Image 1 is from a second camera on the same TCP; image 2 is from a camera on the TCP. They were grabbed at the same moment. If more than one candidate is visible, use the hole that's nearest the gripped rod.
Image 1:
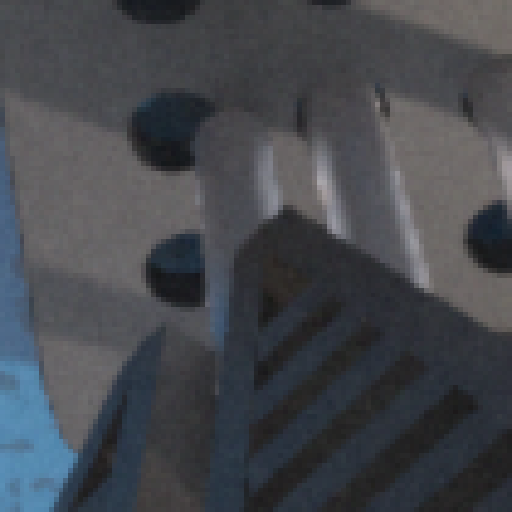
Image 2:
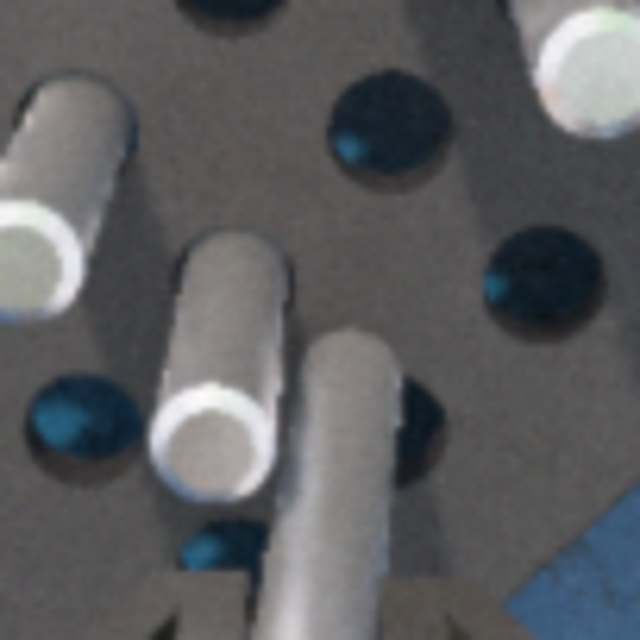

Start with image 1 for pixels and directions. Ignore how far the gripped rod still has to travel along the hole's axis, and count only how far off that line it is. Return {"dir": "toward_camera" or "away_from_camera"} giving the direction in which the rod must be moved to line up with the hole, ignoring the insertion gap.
{"dir": "toward_camera"}
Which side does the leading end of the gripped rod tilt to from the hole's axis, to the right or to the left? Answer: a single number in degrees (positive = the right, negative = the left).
1
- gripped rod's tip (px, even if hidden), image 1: x=231, y=140
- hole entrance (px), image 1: x=174, y=131
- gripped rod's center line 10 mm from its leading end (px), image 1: x=240, y=203
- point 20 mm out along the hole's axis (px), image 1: x=192, y=288
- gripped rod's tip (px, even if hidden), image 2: x=350, y=372
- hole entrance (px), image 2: x=387, y=432
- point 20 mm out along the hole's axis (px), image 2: x=394, y=564
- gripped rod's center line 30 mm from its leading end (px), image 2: x=319, y=616
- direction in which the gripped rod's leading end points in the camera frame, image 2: [0.09, -0.39, 0.92]
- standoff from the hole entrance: 0.3 mm
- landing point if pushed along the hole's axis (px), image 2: x=350, y=371
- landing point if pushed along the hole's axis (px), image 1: x=231, y=138
